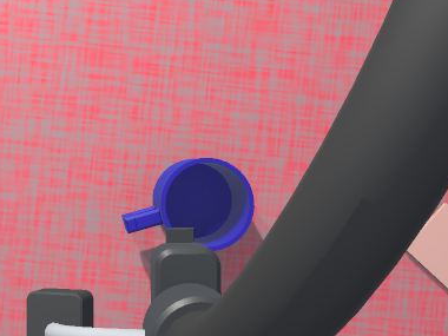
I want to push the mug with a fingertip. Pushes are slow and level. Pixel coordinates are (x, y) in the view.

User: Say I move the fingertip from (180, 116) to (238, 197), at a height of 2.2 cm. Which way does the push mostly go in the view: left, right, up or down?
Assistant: down

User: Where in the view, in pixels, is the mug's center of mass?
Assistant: (191, 204)

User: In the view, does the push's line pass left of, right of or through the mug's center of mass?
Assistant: Right of it

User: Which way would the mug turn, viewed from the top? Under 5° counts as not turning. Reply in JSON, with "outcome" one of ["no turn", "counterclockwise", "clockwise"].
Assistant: {"outcome": "clockwise"}
